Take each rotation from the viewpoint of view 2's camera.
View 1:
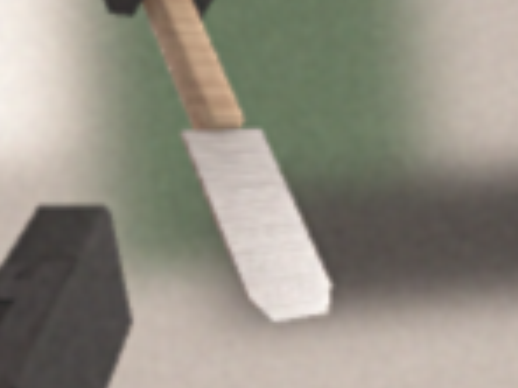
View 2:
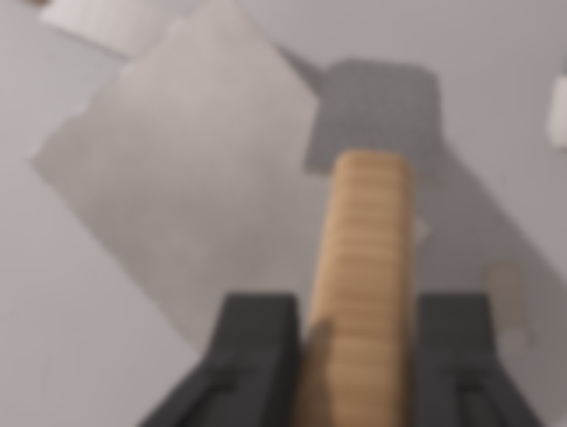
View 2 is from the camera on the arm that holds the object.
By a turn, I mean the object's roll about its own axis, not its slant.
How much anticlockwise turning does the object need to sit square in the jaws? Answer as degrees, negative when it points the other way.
+6
